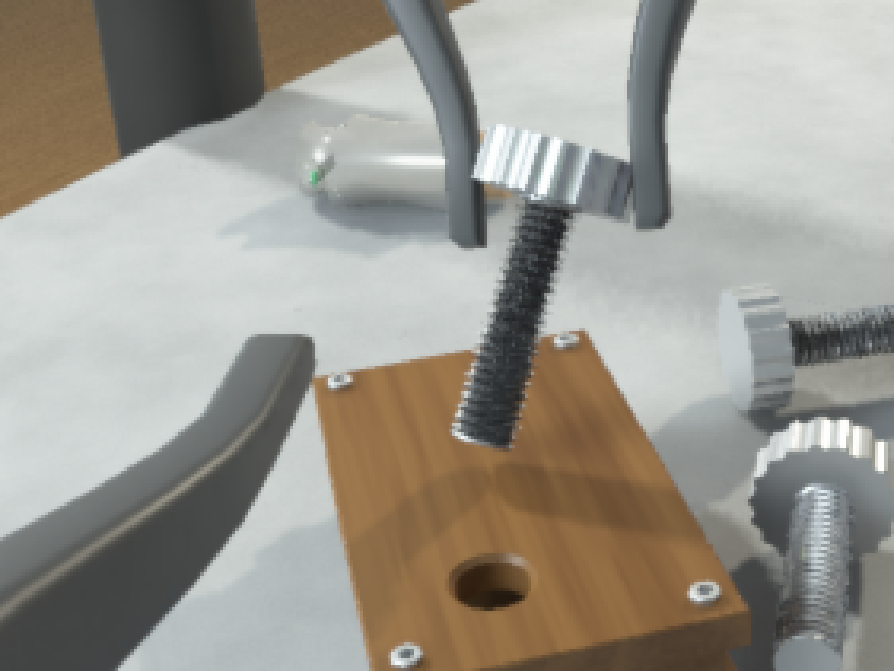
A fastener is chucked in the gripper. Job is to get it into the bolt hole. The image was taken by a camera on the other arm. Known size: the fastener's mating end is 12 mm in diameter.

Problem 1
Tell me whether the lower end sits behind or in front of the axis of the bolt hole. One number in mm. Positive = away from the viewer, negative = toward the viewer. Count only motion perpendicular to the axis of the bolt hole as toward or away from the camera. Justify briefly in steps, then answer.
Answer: Lower end at [481, 442], bolt hole at [492, 580]
Gap along the axis ≈ 5.7 mm
Pushed straight in, it lands at [484, 468]
Its miss has a component of 111.9 px away from the viewer
Scale that way ≈ 3.42 px/mm
Offset = 111.9 / 3.42 = 32.7 mm
So: 32.7

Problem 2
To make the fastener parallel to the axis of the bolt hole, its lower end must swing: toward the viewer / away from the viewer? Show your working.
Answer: If it were straight, the fastener would be seen about 58° from end-on
It's seen about 83° from end-on
Its rear end leans 83 - 58 = 25° away from the viewer, so its lower end points toward the viewer
So: Away

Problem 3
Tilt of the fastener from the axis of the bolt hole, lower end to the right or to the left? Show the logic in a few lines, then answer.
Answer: Lower end at [481, 442]
50 mm back along its center line: [559, 170]
If it were straight, that would be at [453, 180]
The difference has a component of 111.7 px to the right
At about 5.93 px/mm, that's 111.7 / 5.93 = 18.8 mm
Its rear end leans asin(18.8 / 50) = 22° that way, so its lower end points to the left
So: Left

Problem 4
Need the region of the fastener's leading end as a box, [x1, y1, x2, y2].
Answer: [450, 432, 512, 451]

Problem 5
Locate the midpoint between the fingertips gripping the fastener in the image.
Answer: [559, 238]

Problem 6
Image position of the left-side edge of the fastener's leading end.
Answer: [450, 433]

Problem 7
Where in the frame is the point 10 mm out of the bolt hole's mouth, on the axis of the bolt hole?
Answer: [486, 530]

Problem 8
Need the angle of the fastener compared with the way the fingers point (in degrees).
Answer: 21°

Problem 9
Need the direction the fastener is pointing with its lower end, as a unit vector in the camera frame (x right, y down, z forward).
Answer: [-0.28, 0.96, 0.06]

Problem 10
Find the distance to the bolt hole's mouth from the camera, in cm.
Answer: 22.9 cm
